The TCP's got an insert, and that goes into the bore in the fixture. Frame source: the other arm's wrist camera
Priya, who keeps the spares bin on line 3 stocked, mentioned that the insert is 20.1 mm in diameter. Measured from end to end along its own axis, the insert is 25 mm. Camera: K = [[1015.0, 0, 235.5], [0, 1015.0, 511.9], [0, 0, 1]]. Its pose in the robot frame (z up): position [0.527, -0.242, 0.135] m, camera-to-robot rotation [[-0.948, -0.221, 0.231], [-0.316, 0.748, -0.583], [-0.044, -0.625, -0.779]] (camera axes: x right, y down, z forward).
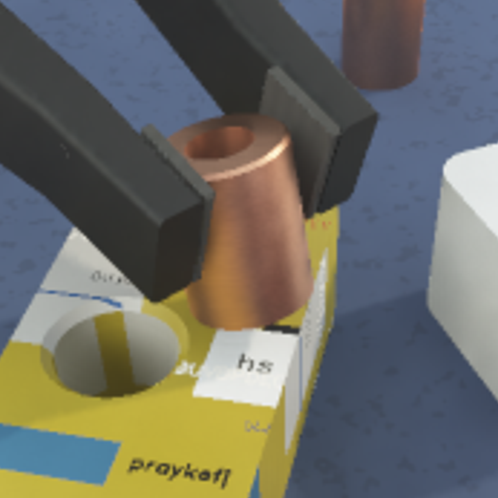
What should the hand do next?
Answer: Tilt the insert's top 8 degrees right and 8 degrees to the near side, pivoting on its lower end. Move the insert 22 mm left and 2 mm to the near side. Then guide it straight in.

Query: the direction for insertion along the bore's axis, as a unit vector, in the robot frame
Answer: [0.00, 0.00, -1.00]

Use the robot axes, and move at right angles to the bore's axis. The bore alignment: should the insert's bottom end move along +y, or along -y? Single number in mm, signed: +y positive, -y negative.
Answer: 11

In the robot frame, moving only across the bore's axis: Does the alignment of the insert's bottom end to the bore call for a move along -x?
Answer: No

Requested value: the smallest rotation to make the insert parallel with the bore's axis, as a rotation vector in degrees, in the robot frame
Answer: [-4, -10, 0]

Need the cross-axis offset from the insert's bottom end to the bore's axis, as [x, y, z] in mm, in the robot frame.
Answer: [19.6, 11.2, 0.0]
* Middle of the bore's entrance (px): [114, 345]
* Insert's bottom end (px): [251, 293]
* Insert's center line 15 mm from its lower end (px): [232, 206]
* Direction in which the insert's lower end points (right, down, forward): [0.19, 0.71, 0.68]

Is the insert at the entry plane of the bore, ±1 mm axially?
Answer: No
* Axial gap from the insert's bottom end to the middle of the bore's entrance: 6 mm
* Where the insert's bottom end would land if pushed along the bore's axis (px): [252, 322]
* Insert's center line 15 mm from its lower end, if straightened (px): [247, 212]
